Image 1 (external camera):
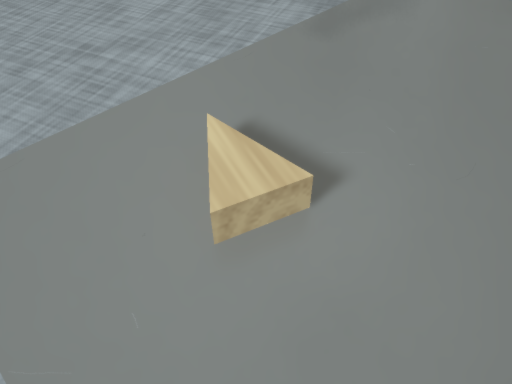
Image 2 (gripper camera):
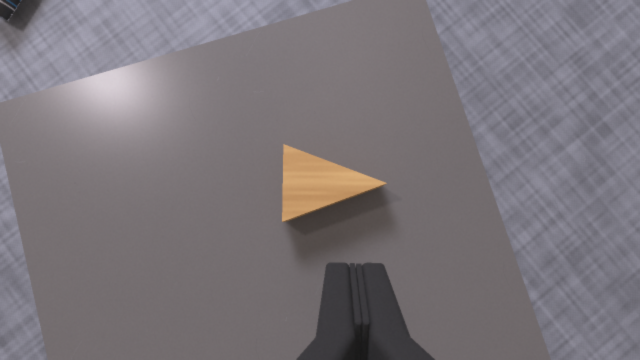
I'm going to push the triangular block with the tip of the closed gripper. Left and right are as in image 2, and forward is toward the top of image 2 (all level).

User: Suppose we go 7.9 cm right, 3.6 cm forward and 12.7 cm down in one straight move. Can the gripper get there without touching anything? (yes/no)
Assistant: yes
